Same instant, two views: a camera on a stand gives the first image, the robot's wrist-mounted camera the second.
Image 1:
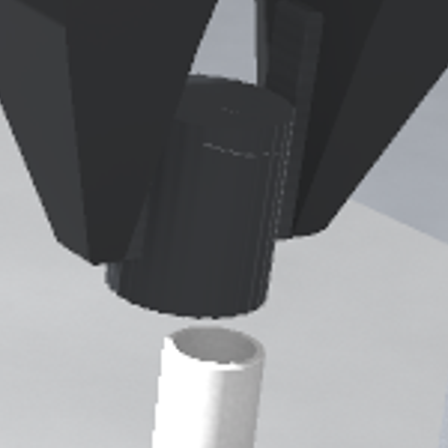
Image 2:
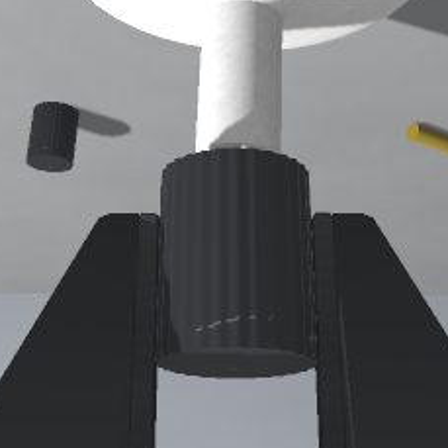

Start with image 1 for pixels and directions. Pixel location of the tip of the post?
(215, 346)
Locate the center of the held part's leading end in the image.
(186, 287)
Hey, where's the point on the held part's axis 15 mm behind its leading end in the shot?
(205, 153)
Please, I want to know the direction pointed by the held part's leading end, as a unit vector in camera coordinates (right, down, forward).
[-0.19, 0.93, 0.31]
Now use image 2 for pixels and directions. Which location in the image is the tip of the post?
(237, 159)
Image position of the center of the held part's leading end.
(235, 176)
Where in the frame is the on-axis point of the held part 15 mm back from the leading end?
(235, 307)
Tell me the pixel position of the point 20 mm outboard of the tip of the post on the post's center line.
(232, 324)
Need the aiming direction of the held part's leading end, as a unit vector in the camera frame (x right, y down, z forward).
[0.01, -0.88, 0.48]
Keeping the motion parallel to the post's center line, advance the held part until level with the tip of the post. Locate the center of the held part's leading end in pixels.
(236, 140)
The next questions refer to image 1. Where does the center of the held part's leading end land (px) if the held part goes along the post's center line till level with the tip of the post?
(181, 325)
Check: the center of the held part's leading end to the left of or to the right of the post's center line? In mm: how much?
4 mm left
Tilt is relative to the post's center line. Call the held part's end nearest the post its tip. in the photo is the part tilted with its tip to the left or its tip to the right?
left
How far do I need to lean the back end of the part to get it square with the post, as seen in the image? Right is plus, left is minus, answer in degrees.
-2°
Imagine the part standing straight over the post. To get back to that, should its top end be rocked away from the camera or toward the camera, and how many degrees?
Toward the camera, 2 degrees.
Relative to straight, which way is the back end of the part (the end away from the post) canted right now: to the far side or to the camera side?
Far side
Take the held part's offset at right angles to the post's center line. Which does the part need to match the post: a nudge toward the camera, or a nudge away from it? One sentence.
It needs a nudge toward the camera.
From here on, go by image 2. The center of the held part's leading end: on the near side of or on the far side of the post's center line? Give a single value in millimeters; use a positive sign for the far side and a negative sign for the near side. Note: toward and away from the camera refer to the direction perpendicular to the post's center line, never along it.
-6
